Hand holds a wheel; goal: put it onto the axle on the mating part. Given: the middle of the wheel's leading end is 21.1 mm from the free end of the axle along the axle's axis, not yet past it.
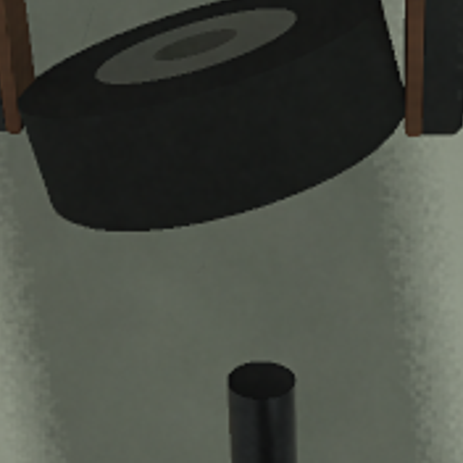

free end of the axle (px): [261, 380]
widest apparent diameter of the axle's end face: 69 px
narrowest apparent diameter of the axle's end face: 38 px
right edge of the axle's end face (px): [295, 379]
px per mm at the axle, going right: 9.4
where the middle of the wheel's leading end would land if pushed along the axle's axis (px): [235, 319]
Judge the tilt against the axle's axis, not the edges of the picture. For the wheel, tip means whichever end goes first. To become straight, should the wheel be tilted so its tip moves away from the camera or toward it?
It should be tilted so its tip moves away from the camera.
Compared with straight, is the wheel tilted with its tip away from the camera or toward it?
It's tilted with its tip toward the camera.
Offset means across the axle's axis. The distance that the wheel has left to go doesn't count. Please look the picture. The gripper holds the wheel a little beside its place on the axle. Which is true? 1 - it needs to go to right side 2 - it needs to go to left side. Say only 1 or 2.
1
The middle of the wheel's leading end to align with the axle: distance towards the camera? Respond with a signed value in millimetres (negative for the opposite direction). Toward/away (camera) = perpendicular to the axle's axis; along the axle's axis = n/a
+13
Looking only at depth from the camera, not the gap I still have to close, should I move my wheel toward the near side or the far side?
Toward the near side.
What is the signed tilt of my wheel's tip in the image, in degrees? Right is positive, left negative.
13°
